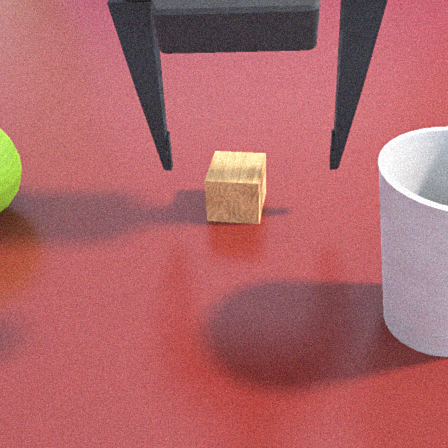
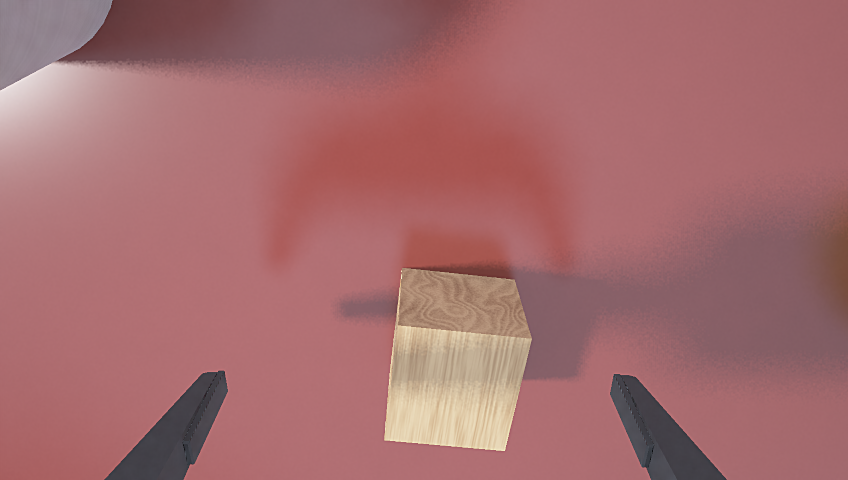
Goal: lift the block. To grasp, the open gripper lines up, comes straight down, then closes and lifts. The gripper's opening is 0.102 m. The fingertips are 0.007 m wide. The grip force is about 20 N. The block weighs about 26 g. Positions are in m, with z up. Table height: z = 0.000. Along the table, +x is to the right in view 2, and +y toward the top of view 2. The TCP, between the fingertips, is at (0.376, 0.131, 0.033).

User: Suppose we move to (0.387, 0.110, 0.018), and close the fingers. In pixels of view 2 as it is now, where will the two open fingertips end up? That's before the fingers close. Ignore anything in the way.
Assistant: (289, 404) and (623, 407)

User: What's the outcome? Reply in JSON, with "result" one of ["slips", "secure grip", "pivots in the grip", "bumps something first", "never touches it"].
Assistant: {"result": "secure grip"}

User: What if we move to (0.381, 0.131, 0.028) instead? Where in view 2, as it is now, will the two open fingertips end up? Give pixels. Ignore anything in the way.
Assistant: (251, 367) and (623, 370)

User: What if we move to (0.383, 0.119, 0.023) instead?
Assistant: (267, 391) and (618, 394)
